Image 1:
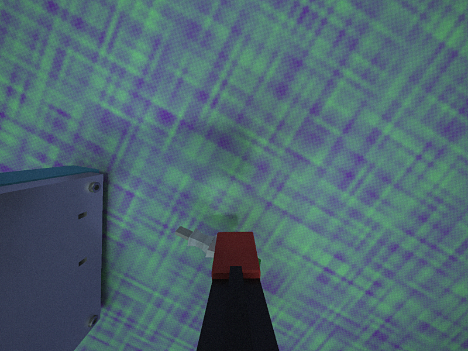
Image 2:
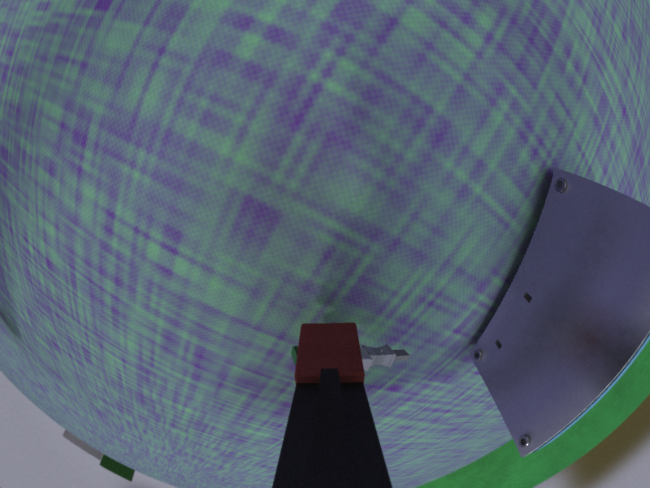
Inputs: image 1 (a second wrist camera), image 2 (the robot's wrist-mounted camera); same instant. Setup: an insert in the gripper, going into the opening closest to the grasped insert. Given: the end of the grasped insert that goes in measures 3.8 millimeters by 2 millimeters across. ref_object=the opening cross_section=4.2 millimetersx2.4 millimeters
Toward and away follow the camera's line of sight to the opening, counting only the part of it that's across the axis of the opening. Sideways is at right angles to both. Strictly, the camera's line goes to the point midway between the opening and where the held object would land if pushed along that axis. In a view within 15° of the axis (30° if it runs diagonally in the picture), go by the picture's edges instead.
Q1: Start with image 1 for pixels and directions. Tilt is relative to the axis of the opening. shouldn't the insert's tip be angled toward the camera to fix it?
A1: yes
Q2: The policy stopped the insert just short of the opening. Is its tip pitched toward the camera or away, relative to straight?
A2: Its tip is pitched away from the camera.
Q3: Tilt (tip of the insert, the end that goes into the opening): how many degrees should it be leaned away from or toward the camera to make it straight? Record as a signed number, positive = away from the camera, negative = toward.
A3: -4°
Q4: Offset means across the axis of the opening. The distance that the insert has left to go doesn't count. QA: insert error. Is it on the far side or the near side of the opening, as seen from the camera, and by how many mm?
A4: Near side, 1.1 mm
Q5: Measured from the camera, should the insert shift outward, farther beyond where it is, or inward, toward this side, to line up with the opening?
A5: Outward
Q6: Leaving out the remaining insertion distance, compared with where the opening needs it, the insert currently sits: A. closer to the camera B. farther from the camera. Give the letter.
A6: A
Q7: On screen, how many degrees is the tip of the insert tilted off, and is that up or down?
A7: 13°, up
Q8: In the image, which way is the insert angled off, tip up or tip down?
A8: Tip up
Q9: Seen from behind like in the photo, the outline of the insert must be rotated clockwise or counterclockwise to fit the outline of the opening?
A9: clockwise
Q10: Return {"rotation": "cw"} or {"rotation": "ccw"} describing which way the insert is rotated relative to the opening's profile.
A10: {"rotation": "ccw"}
